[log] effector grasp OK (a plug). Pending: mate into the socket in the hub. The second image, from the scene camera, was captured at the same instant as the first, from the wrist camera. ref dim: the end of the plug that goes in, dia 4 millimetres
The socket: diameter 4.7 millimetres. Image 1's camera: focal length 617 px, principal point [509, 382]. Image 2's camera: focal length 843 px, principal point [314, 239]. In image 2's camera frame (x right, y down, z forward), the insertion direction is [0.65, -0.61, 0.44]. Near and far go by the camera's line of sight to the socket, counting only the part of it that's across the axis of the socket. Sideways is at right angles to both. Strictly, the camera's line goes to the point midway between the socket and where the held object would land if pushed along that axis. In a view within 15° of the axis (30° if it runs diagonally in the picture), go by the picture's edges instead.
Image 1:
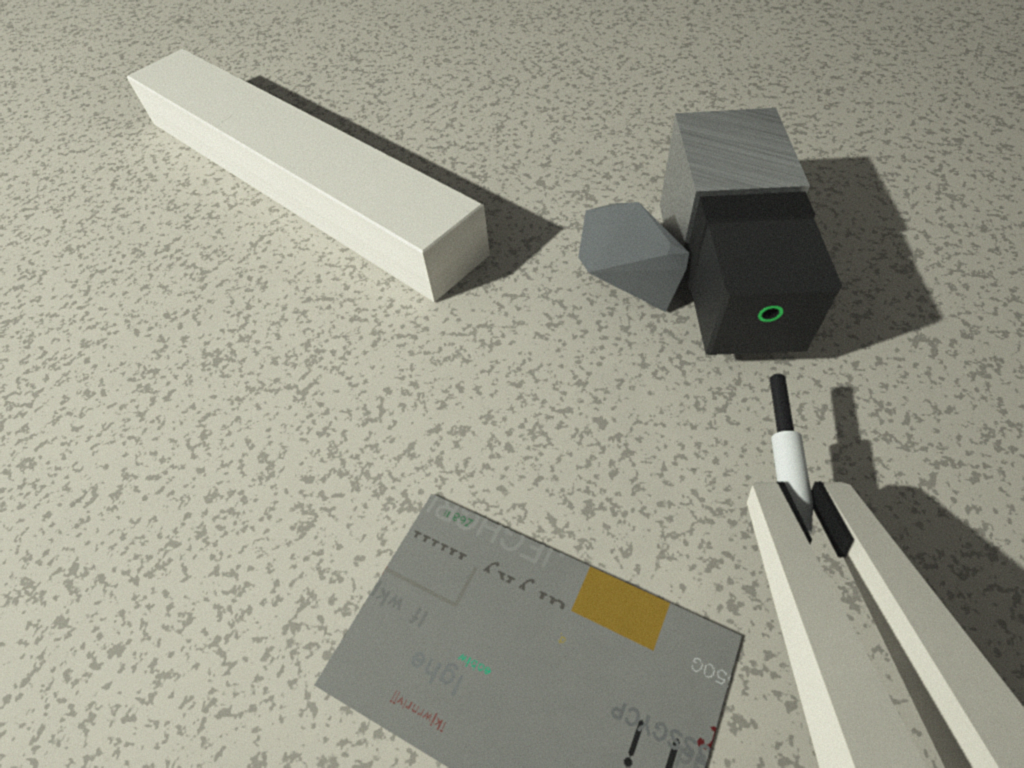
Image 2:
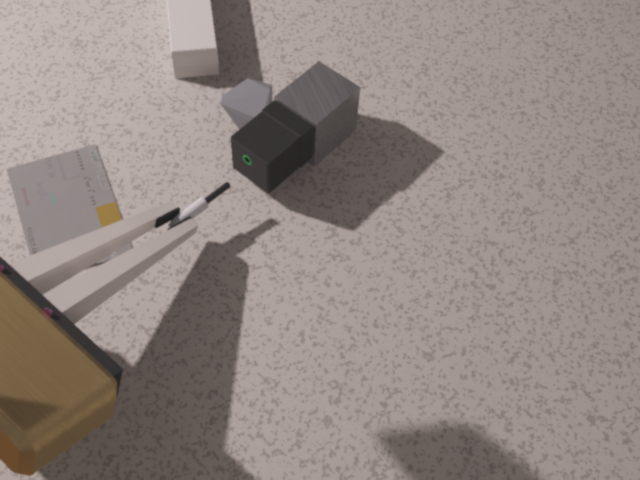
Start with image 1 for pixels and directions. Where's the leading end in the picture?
[777, 376]
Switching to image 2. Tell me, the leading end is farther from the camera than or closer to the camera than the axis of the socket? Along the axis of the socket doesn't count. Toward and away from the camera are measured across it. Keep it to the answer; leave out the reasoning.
Farther
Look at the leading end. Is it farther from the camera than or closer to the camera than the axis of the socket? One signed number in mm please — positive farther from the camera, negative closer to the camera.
+6
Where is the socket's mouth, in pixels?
[247, 160]
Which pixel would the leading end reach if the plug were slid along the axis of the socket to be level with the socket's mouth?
[247, 168]
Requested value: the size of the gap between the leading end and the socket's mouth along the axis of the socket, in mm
15
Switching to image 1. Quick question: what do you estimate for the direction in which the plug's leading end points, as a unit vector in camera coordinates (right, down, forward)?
[0.09, -0.85, 0.52]
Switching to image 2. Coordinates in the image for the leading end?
[229, 184]
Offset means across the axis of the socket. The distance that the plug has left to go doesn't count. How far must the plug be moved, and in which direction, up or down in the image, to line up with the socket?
4 mm up
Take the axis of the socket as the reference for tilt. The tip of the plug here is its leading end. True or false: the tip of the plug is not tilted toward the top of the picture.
True
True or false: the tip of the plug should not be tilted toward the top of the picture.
False
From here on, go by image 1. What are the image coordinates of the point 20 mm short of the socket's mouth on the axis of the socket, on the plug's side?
[789, 373]
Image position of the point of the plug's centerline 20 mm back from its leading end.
[787, 444]
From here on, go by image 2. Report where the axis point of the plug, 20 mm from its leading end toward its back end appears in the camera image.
[201, 204]
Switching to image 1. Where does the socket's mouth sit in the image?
[770, 313]
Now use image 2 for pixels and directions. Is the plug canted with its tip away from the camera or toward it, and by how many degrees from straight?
Tip toward the camera, 6°
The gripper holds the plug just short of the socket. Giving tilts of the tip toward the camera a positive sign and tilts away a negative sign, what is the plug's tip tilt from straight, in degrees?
+6°
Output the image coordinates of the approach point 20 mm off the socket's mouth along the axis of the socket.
[222, 180]
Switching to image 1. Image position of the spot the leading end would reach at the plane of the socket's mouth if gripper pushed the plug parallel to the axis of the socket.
[763, 331]
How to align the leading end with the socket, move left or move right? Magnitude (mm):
3 mm right
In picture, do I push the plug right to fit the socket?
Yes
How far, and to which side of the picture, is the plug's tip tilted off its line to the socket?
6° to the right
